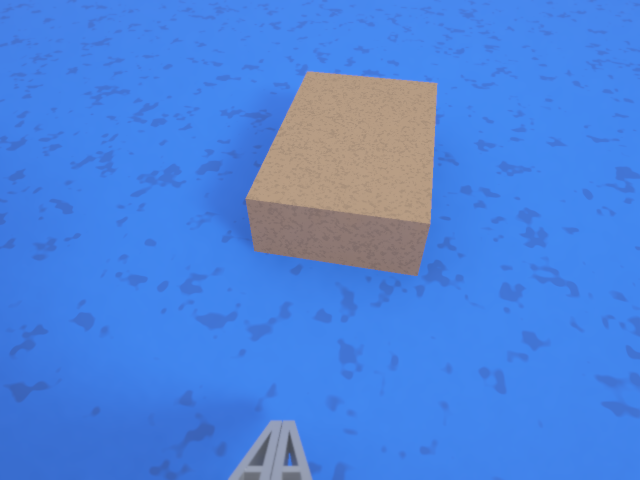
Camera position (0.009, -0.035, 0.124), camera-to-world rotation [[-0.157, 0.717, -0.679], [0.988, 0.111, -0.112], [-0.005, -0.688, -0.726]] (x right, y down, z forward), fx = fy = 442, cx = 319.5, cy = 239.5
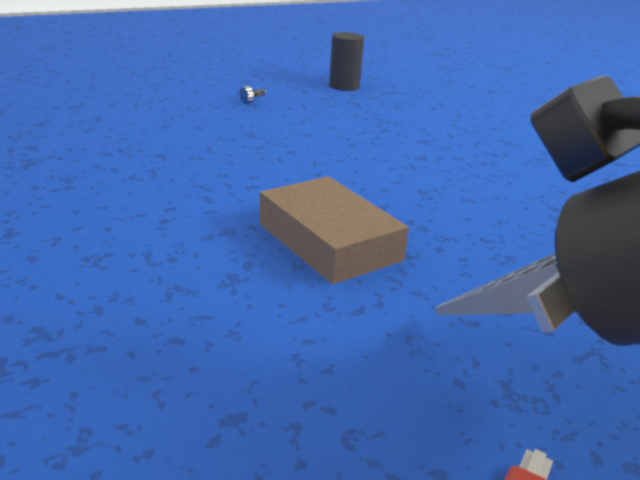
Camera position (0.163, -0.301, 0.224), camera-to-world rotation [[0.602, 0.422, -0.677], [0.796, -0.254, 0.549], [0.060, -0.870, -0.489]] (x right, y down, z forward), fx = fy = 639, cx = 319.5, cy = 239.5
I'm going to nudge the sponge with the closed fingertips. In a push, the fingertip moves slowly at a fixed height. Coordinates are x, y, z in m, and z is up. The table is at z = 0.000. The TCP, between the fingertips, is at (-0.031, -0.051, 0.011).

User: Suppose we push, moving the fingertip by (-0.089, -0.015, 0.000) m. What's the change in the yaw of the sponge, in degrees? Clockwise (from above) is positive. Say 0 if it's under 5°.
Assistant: 13

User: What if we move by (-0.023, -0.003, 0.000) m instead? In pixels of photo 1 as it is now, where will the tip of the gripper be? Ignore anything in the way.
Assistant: (290, 346)

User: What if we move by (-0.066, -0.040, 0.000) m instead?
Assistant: (214, 228)

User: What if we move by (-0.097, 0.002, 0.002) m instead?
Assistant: (340, 181)

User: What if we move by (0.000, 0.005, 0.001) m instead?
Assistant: (301, 430)
